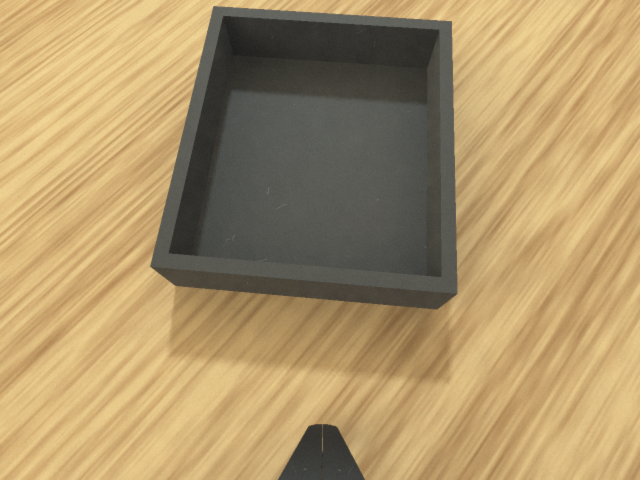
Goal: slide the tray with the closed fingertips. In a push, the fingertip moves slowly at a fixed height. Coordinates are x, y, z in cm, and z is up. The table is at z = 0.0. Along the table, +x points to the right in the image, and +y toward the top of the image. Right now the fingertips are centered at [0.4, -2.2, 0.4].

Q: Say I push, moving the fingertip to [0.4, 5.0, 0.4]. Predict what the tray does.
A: It slides along with almost no turn.
